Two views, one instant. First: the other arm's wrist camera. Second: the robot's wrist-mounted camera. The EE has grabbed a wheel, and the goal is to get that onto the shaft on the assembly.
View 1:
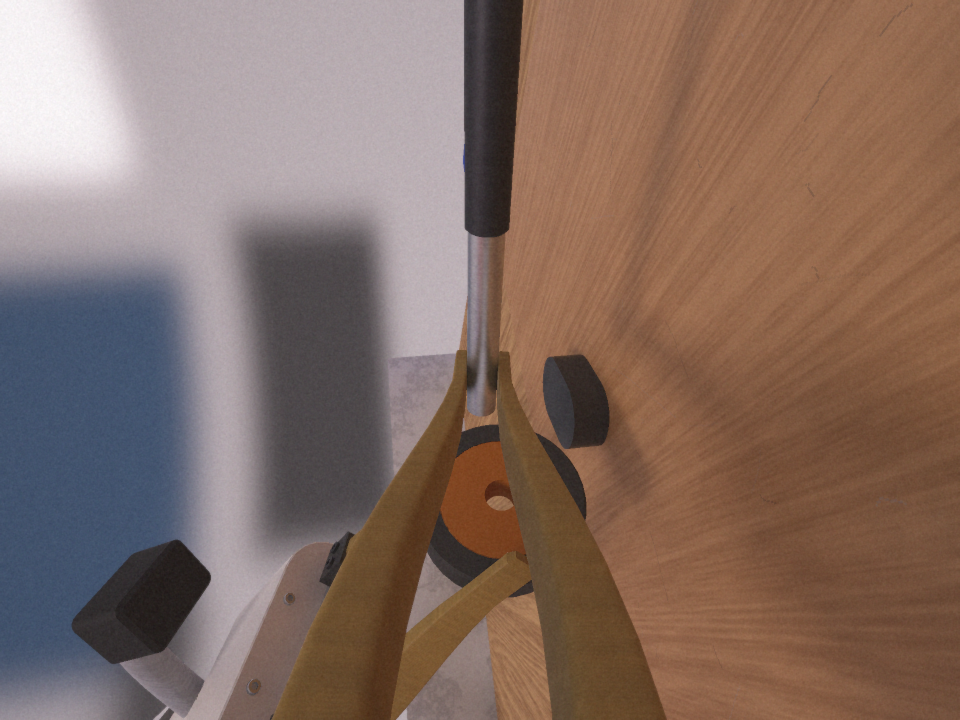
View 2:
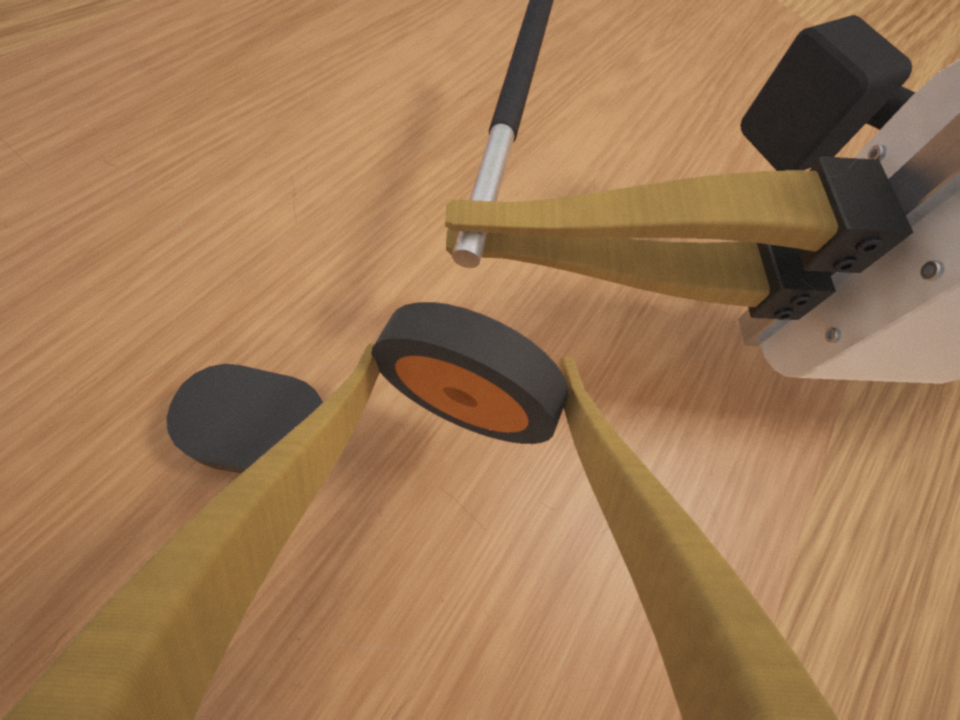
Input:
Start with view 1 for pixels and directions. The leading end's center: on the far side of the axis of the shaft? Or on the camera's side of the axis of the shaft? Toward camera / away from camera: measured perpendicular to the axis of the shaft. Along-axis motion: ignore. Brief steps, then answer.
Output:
View 1: leading end at (501, 494), shaft at (481, 406)
View 2: leading end at (477, 361), shaft at (465, 259)
Let g be the gap along the axis, d the offset away from view 1's camera, and s the offset to the right in view 1
s ≈ 7.1 mm
In view 1 it looks 26.4 mm out along the axis: 0.72 g - 0.69 d + 0.03 s = 26.4
In view 2 it looks 10.7 mm across the axis (right is positive): -0.98 d + 0.19 s = 10.7
Solving: g = 27.2 mm, d = -9.5 mm
Final answer: Camera's side

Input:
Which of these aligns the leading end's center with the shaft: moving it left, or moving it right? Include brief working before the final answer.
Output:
Leading end at (501, 494), shaft at (481, 406)
Gap along the axis ≈ 27.2 mm
Pushed straight on, it lands at (506, 432)
Its miss has a component of 26.1 px right
Scale that way ≈ 3.66 px/mm
Offset = 26.1 / 3.66 = 7.1 mm
Final answer: Left

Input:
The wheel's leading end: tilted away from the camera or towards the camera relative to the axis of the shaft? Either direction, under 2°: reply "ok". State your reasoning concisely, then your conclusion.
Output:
Leading end at (501, 494)
10 mm back along its center line: (499, 508)
If it were straight, that would be at (499, 514)
The difference has a component of 5.1 px away from the camera
At about 2.76 px/mm, that's 5.1 / 2.76 = 1.8 mm
Its back end leans asin(1.8 / 10) = 10° that way, so its leading end points towards the camera
Final answer: Towards
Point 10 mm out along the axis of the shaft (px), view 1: (480, 430)
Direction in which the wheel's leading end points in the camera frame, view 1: [0.01, -0.66, -0.75]
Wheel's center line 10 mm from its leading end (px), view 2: (462, 392)
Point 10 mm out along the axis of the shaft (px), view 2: (457, 287)
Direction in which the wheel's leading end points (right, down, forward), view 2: [0.39, -0.82, 0.41]
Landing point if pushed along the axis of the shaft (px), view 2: (497, 280)

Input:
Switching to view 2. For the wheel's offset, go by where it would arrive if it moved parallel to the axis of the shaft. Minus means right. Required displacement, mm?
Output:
10.4 mm

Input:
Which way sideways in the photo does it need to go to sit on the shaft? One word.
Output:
left
